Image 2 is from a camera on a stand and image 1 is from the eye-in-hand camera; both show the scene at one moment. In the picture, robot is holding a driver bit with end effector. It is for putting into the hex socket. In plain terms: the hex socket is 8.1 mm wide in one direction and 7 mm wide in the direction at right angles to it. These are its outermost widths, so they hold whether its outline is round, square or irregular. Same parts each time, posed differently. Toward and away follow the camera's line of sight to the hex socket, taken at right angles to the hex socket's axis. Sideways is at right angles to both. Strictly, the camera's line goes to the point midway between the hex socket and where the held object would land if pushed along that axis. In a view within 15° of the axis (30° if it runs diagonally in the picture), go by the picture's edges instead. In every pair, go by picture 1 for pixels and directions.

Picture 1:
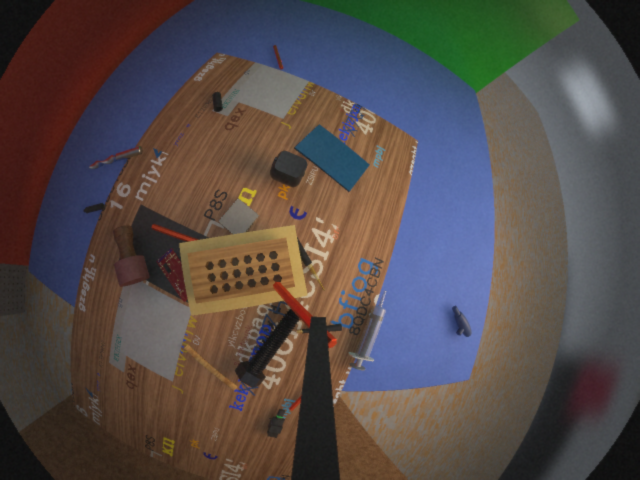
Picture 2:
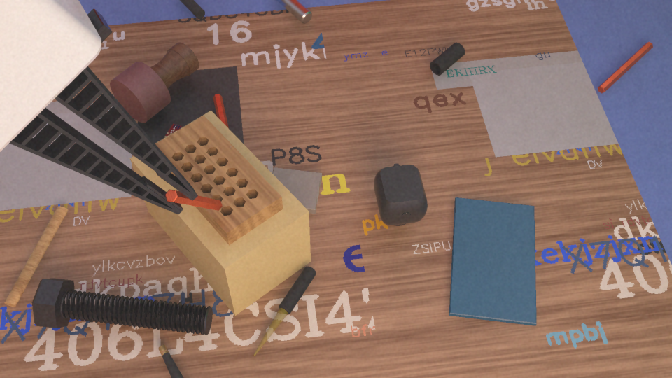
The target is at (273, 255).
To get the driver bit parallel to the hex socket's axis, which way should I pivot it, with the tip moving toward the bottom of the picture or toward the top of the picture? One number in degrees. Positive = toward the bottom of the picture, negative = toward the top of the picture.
23
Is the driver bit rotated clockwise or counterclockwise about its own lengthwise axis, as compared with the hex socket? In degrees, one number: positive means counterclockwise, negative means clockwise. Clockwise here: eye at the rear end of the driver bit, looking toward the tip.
-22

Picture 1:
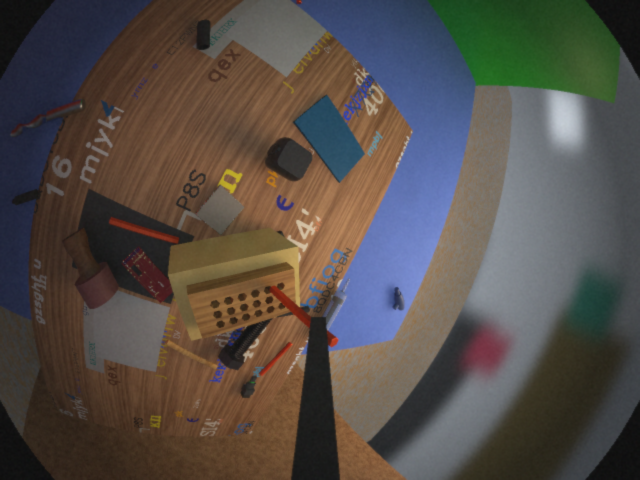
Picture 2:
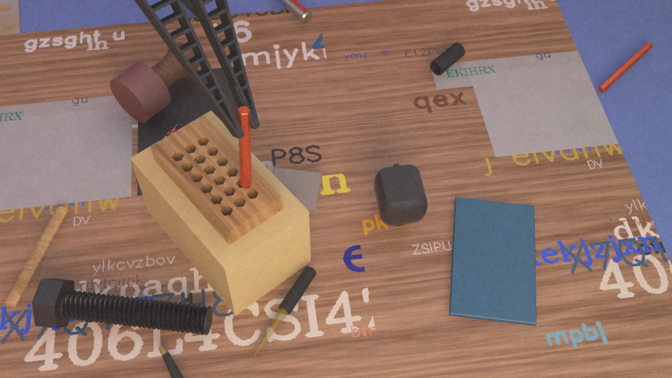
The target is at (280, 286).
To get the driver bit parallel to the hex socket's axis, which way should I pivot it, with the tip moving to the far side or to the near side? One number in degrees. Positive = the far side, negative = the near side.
0
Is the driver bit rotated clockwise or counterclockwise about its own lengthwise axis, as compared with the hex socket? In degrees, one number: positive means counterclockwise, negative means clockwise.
0

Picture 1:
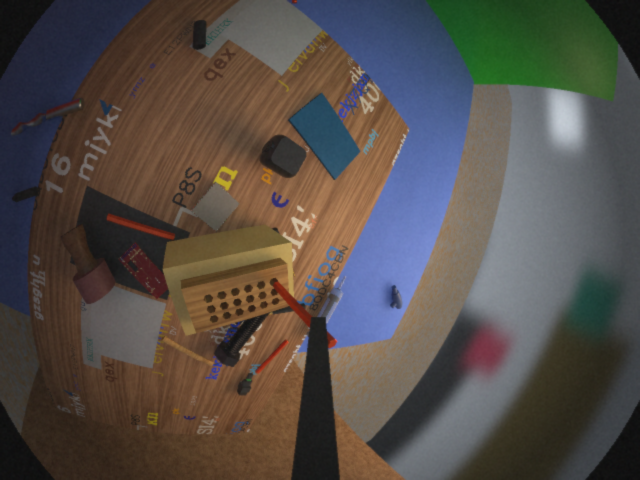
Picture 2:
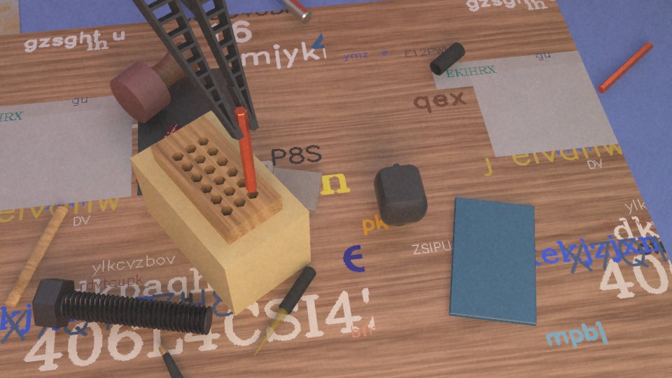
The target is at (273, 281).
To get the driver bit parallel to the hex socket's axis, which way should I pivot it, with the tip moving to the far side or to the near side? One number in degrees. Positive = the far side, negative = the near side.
0
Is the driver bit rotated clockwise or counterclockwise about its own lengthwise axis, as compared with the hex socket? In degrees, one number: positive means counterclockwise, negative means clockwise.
0

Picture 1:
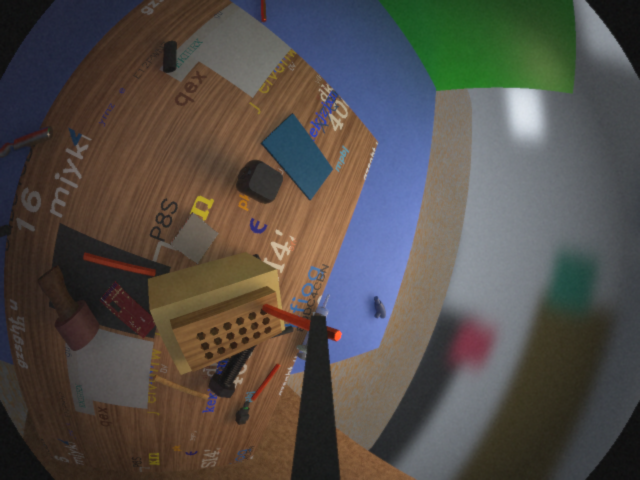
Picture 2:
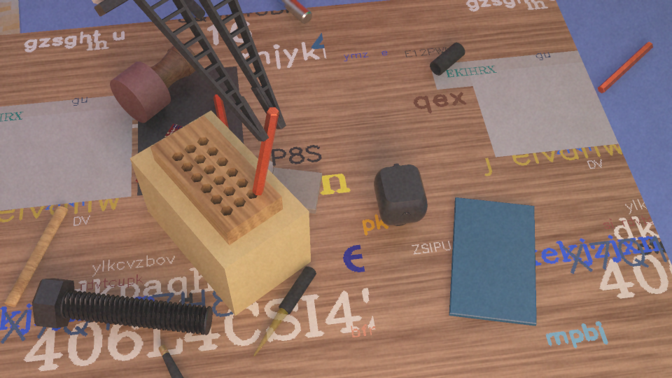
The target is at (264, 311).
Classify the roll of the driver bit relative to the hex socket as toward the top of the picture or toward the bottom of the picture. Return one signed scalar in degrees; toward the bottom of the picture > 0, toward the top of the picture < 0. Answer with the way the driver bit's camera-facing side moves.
0
